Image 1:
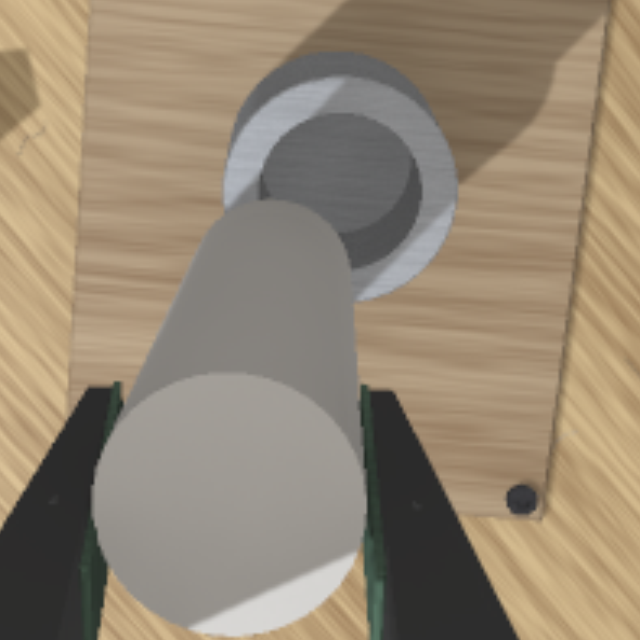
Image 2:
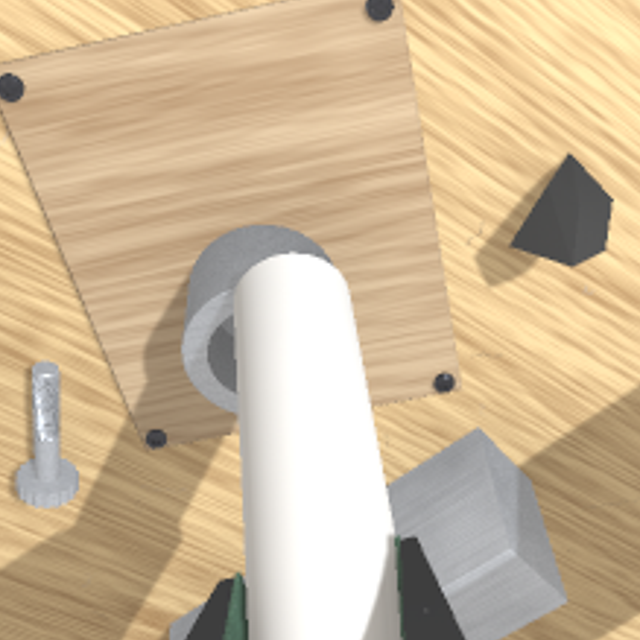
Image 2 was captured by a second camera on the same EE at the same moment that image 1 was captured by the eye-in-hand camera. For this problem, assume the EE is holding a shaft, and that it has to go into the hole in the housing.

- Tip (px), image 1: (271, 277)
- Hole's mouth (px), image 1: (340, 192)
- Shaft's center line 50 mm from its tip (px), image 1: (258, 346)
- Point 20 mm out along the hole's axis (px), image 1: (343, 220)
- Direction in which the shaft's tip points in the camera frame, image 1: [0.04, -0.12, 0.99]
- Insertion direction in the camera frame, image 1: [0.01, -0.21, 0.98]
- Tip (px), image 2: (291, 301)
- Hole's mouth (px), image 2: (264, 355)
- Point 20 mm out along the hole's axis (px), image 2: (264, 401)
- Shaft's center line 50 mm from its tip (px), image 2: (308, 441)
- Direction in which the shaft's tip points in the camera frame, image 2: [-0.11, -0.67, 0.73]
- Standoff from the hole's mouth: 3.1 mm
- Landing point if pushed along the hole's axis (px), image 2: (291, 295)
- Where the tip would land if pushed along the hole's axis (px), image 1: (271, 272)
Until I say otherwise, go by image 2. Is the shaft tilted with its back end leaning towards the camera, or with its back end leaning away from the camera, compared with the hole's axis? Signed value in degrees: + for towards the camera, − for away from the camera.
-5
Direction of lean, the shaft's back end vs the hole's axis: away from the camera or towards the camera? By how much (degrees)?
Away, 5°
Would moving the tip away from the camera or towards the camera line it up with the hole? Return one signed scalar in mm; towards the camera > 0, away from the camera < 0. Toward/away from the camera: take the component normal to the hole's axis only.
-18.6
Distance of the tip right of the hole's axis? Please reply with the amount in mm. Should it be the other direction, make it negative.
7.3
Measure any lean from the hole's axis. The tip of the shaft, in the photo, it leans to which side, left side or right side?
left
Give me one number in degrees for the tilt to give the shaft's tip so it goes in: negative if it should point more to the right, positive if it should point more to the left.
-3°
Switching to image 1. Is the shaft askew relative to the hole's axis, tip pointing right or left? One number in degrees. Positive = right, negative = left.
1
